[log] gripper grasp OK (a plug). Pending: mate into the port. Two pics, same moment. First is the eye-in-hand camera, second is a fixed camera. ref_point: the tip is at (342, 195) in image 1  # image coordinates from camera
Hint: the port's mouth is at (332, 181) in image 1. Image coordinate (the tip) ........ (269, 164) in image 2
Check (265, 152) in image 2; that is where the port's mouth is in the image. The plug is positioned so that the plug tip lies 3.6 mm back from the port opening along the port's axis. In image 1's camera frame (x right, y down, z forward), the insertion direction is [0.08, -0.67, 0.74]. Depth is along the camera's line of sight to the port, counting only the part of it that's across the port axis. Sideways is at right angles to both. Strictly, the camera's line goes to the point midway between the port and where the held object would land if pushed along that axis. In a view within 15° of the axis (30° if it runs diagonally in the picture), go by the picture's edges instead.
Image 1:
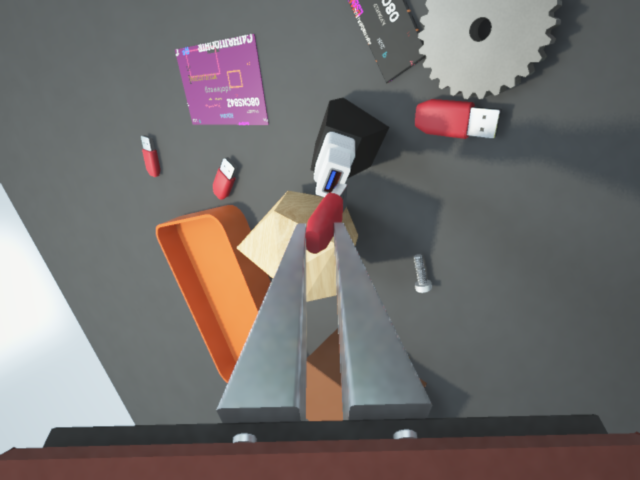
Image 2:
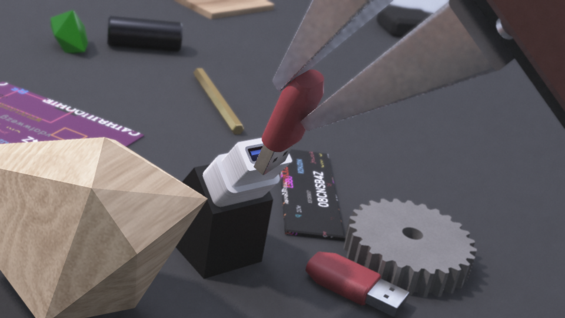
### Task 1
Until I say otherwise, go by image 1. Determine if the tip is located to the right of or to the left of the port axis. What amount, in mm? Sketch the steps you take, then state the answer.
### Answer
Tip at (342, 195), port at (332, 181)
Gap along the axis ≈ 3.6 mm
Pushed straight in, it lands at (342, 190)
Its miss has a component of 10.5 px right
Scale that way ≈ 2.2 px/mm
Offset = 10.5 / 2.2 = 4.8 mm
So: Right, 4.8 mm

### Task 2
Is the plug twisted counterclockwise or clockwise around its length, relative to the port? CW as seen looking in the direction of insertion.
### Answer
Counterclockwise

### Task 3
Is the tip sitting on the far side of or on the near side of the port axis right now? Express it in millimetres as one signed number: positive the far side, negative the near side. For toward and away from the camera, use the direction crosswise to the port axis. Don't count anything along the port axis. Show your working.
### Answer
Image 1: tip at (342, 195), port at (332, 181)
Image 2: tip at (269, 164), port at (265, 152)
Let g be the gap along the axis, d the offset away from image 1's camera, and s the offset to the right in image 1
s ≈ 4.8 mm
In image 1 it looks 5.6 mm out along the axis: 0.55 g + 0.84 d - 0.02 s = 5.6
In image 2 it looks -1.8 mm out along the axis: 0.64 g - 0.75 d - 0.17 s = -1.8
Solving: g = 3.6 mm, d = 4.4 mm
So: +4.4

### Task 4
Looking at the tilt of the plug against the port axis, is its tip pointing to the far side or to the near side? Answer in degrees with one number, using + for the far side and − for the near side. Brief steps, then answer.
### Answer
Tip at (342, 195)
30 mm back along its center line: (319, 231)
If it were straight, that would be at (339, 239)
The difference has a component of 4.0 px to the near side
At about 1.92 px/mm, that's 4.0 / 1.92 = 2.1 mm
Its tail end leans asin(2.1 / 30) = 4° that way, so its tip points to the far side
So: +4

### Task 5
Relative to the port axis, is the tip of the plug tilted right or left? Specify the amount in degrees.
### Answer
Right, 16°

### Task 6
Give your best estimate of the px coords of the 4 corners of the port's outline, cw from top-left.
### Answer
(331, 169), (342, 172), (333, 194), (323, 190)

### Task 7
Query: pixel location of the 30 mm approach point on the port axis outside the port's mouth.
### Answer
(328, 223)

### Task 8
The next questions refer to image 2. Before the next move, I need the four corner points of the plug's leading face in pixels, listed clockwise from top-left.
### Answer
(252, 167), (275, 152), (285, 161), (262, 176)

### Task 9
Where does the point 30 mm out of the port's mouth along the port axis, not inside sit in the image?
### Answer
(308, 107)

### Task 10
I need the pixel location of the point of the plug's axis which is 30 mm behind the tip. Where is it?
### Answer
(301, 97)

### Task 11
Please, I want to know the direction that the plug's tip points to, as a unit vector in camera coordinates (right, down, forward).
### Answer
[-0.33, 0.68, 0.66]

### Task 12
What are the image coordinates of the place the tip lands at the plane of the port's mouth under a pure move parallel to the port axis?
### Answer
(264, 169)

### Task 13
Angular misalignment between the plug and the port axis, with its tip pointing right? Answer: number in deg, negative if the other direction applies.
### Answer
+15

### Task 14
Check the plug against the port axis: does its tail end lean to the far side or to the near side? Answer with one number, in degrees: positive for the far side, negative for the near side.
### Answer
+7
